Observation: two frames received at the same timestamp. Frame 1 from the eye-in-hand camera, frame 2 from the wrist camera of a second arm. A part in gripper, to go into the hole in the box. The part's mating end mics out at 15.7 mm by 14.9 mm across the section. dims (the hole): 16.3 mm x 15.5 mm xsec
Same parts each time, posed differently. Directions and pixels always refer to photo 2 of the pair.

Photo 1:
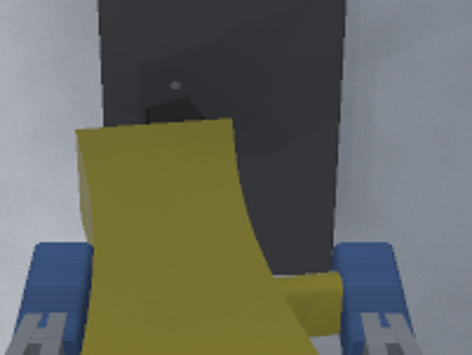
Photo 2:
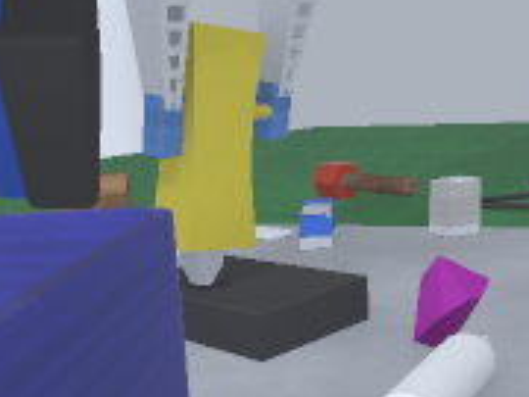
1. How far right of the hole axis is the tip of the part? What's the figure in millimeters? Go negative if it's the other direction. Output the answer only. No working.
-3
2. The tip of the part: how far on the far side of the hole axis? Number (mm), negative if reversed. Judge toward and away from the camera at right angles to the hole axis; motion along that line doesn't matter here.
-5
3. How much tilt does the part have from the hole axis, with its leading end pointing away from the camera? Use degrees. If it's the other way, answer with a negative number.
-6
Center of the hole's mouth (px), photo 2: (210, 284)

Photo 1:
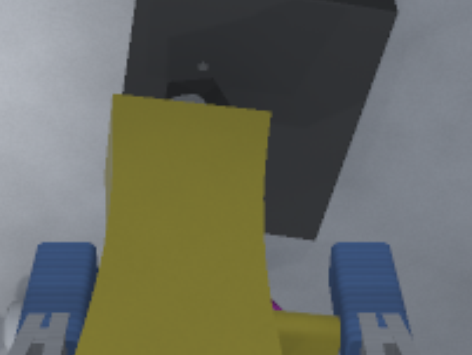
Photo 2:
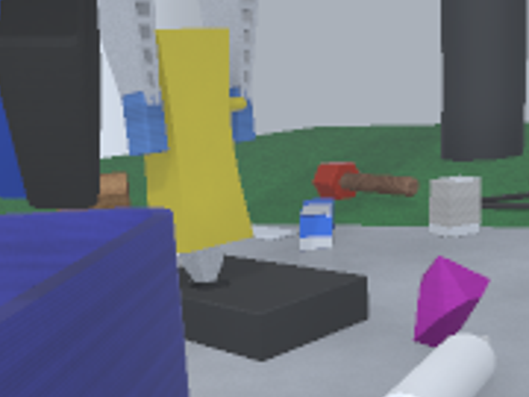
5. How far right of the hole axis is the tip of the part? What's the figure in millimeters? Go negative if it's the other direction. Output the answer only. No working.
-1
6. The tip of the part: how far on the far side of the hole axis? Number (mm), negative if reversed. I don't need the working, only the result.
-1
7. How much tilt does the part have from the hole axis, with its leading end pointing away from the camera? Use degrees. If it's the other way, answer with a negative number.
-5
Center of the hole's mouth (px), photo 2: (210, 284)

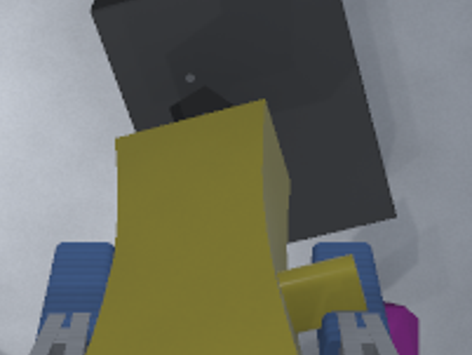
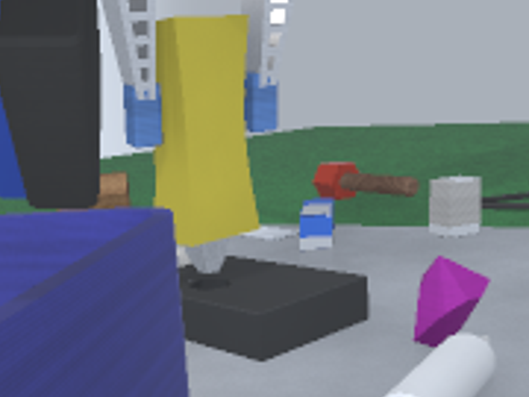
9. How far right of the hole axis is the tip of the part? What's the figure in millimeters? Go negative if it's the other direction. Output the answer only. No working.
0
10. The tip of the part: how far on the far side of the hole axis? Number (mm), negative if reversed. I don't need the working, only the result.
0
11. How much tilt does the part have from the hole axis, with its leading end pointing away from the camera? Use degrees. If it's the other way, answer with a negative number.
0
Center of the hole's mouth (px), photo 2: (210, 284)

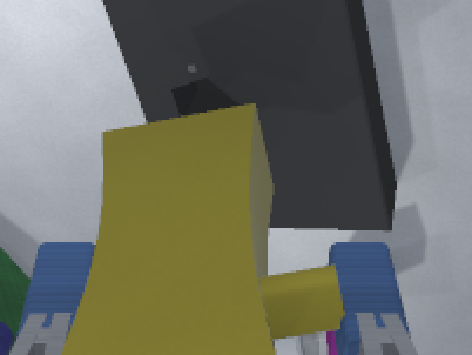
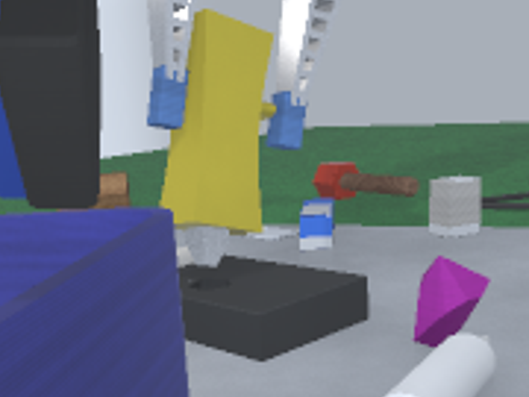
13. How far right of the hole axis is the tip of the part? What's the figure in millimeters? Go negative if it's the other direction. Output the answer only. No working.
-1
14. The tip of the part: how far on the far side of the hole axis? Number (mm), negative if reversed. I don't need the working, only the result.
-1
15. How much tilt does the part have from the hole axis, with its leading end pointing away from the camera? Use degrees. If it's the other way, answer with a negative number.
-18
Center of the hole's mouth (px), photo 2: (210, 284)
